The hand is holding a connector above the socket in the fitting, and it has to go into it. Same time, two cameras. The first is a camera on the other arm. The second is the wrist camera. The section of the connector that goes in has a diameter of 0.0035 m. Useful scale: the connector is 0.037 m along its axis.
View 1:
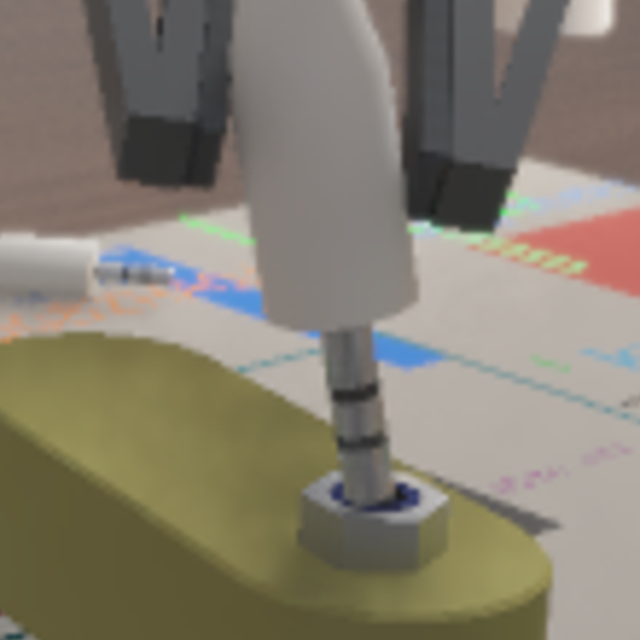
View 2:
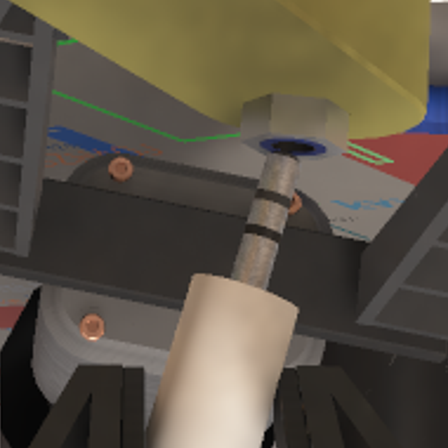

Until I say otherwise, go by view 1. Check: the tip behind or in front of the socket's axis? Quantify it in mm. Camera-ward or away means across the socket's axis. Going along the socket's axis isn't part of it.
2.0 mm in front
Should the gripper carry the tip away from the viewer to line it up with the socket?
yes
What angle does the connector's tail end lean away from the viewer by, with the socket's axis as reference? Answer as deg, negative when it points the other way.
-2
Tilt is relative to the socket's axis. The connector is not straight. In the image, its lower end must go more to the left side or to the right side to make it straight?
left
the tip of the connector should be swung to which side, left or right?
left
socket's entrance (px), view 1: (375, 494)
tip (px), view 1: (371, 499)
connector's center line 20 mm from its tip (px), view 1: (328, 217)
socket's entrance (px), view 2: (293, 146)
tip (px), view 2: (285, 155)
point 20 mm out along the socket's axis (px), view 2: (279, 358)
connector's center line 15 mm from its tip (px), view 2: (242, 303)
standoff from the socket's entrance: 0.4 mm
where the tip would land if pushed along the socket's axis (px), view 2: (286, 151)
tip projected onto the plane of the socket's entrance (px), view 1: (370, 505)
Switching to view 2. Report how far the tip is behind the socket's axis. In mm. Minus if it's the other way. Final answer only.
+2.0
